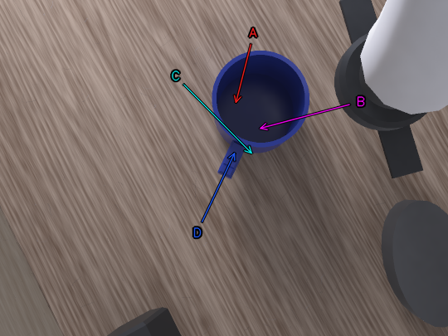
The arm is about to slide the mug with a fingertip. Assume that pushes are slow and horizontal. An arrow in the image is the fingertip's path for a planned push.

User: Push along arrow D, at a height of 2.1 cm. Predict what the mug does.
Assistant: It slides along with almost no turn.
